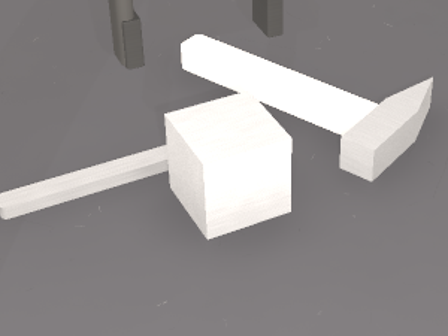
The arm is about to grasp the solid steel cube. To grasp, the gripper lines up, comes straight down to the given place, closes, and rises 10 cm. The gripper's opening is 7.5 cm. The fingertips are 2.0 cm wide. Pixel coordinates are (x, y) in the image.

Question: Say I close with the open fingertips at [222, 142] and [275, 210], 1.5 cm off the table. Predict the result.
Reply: It's held firmly, and lifts cleanly.
